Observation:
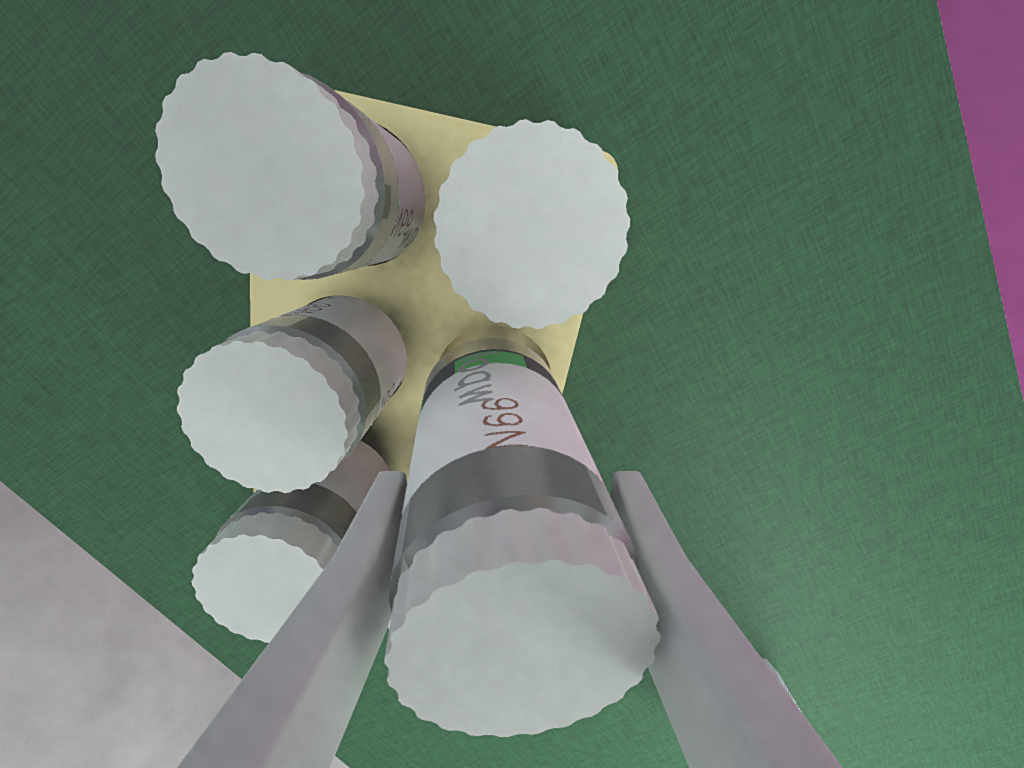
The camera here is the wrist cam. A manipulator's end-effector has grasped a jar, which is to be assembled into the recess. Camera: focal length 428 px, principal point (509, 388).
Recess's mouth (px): (493, 382)
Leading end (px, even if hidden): (490, 399)
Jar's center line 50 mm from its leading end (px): (501, 475)
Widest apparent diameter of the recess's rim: 117 px
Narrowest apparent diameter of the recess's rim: 109 px
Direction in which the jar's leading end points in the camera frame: [-0.10, -0.43, 0.90]
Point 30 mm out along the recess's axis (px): (491, 408)
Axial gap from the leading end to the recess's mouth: 28 mm
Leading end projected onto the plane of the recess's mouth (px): (493, 376)
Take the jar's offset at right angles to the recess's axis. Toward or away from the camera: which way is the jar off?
Toward the camera
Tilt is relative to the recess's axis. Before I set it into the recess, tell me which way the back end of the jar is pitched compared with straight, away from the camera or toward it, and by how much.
Away from the camera by 4°
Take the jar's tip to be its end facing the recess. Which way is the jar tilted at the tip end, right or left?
Left
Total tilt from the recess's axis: 8°
